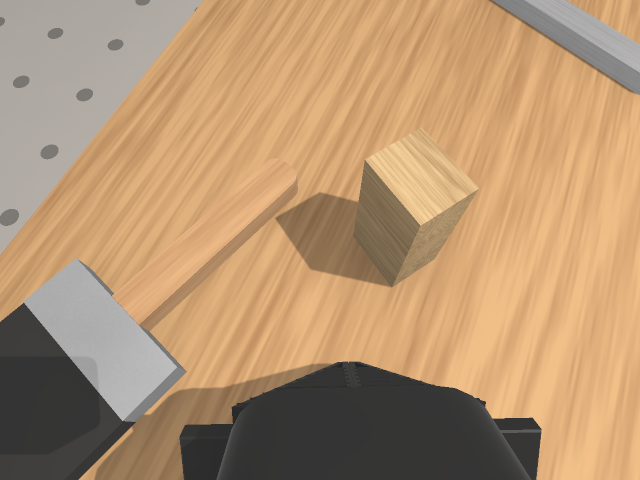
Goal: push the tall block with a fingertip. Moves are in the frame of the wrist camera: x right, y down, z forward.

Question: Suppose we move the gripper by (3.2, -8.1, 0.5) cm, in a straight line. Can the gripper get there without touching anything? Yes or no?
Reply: No

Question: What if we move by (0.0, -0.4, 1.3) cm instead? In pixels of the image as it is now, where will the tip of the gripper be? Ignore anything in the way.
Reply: (346, 349)

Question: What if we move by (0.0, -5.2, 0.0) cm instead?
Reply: (348, 232)
